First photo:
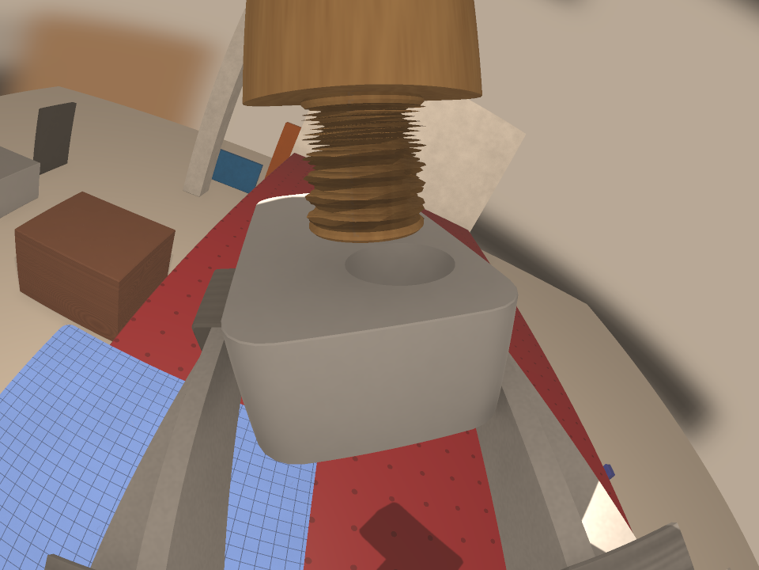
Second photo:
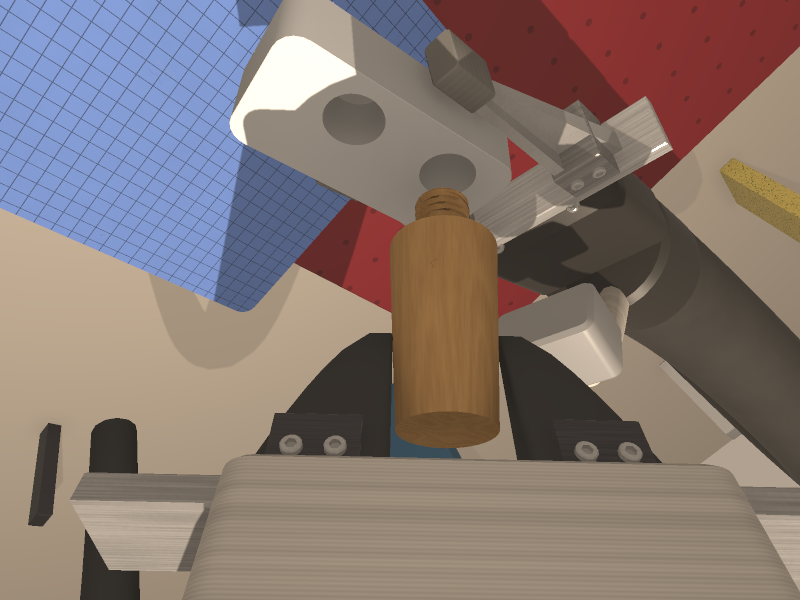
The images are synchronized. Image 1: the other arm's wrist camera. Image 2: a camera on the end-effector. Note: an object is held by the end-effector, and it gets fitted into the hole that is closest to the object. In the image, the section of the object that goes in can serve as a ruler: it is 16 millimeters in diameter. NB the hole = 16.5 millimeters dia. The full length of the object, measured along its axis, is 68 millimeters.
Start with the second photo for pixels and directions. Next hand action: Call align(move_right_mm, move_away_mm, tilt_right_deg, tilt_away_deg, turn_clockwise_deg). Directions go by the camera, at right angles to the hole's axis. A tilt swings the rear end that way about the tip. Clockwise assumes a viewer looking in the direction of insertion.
align(1.9, -5.4, 0, 1, 0)
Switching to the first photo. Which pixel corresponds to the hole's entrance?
(399, 261)
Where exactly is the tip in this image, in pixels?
(366, 225)
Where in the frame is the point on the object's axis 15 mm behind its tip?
(362, 113)
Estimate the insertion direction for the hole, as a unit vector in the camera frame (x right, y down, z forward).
[0.03, 0.90, 0.44]
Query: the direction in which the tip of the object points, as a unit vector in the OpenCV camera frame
[0.02, 0.91, 0.42]
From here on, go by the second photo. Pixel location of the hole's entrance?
(447, 175)
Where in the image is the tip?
(442, 205)
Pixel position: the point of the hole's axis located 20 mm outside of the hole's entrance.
(449, 228)
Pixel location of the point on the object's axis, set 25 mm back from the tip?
(443, 274)
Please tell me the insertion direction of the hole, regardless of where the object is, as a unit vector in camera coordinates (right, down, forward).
[0.02, -0.84, 0.54]
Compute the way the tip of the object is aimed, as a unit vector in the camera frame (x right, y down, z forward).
[0.03, -0.83, 0.55]
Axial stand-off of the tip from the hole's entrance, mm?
6.7 mm
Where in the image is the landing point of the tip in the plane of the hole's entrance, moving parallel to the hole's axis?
(441, 188)
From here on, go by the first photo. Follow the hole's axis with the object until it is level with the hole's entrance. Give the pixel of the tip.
(368, 271)
